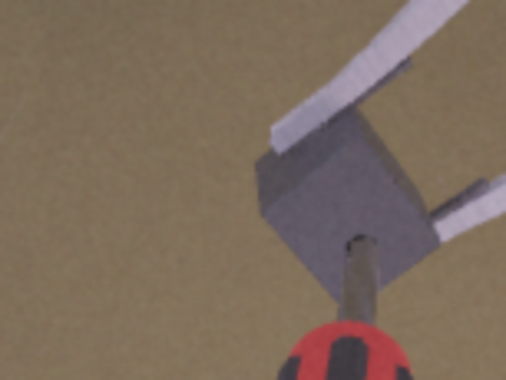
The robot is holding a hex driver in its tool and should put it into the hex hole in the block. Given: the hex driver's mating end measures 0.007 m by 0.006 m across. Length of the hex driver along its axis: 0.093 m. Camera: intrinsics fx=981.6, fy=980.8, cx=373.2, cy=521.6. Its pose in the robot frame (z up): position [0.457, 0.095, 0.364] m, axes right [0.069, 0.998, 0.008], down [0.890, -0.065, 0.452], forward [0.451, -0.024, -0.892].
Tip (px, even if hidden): x=364, y=252
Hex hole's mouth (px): x=361, y=251
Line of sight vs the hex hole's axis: 25°
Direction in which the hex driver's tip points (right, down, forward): [0.04, -0.60, 0.80]
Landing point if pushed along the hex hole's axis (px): x=351, y=210
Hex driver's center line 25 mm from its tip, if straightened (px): x=381, y=309

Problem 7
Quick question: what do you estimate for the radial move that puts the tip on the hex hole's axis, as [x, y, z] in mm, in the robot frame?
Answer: [9.3, 1.4, -2.3]

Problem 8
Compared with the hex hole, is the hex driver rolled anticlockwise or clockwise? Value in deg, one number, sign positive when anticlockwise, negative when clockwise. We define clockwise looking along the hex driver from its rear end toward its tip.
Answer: -19

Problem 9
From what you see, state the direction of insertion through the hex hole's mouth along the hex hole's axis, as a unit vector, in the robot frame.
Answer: [-0.22, -0.11, -0.97]

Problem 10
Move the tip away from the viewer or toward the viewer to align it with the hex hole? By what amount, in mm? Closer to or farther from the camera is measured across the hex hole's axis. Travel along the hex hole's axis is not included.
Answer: 9.7 mm away

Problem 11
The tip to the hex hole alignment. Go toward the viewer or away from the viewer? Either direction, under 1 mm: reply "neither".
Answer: Away

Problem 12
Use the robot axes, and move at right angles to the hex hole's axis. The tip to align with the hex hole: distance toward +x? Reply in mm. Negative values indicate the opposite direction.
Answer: 9.3

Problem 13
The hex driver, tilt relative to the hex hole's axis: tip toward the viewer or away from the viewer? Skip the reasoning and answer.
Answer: Away

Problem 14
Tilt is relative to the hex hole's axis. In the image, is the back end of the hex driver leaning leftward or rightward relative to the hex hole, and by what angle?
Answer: Leftward, 9°

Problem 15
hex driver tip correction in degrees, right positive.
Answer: -9
